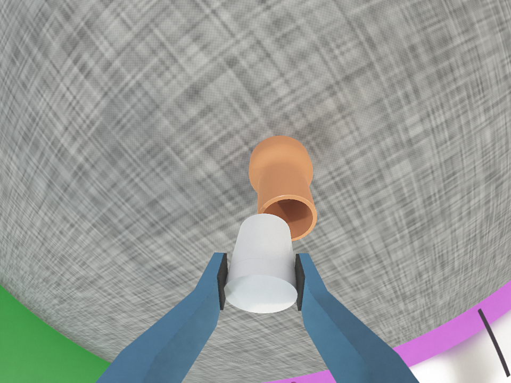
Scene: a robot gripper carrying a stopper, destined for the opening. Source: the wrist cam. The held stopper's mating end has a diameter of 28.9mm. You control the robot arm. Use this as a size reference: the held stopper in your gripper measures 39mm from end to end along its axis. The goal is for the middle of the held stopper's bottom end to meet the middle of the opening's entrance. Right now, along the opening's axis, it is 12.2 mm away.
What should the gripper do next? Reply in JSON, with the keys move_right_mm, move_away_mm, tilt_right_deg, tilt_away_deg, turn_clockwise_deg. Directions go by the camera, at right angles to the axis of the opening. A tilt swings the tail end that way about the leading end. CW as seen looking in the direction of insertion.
{"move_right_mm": 12.6, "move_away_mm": 2.6, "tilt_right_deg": 3, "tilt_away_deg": -1, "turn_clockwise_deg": 0}
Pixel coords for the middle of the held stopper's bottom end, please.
x=264, y=233
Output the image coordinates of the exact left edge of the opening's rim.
x=261, y=222
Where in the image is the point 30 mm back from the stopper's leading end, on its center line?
x=261, y=279
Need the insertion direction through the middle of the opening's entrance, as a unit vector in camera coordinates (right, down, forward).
[0.03, -0.53, 0.85]
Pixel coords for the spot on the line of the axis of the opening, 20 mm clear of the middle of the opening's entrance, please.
x=290, y=245
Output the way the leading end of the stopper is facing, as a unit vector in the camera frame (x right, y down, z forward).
[0.08, -0.56, 0.83]
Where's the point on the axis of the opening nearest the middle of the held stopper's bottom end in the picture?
x=289, y=235
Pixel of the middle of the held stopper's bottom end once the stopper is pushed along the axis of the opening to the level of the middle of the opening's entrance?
x=264, y=218
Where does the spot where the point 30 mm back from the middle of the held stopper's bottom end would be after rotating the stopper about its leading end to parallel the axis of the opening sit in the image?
x=265, y=278
